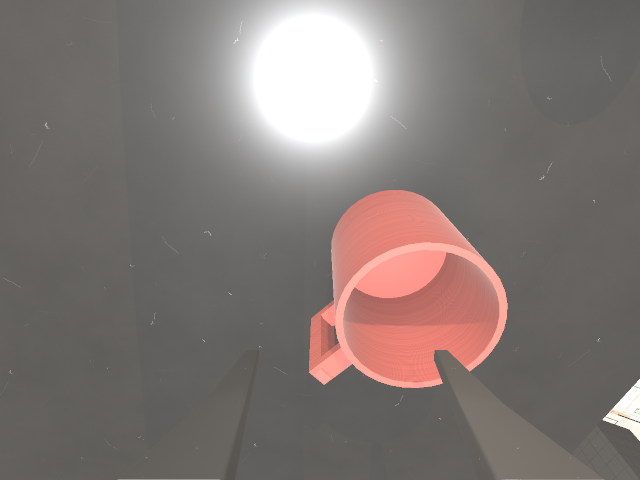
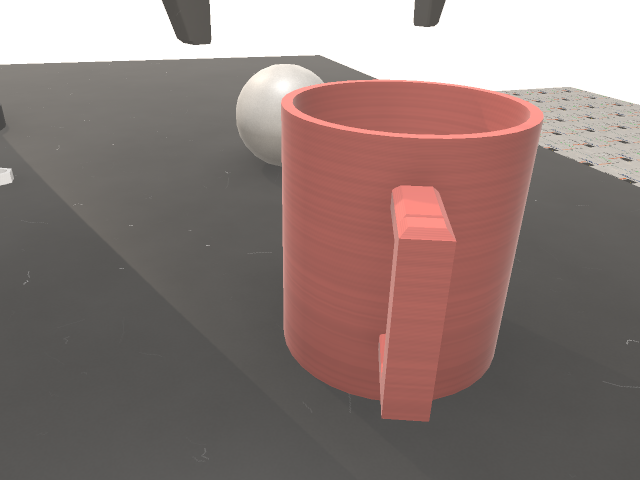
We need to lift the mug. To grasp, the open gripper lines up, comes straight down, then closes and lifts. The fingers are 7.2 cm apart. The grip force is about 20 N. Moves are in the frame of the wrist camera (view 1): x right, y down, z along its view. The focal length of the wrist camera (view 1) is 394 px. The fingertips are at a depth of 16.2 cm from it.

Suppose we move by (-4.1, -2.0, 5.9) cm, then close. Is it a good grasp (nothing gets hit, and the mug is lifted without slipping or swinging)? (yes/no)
no
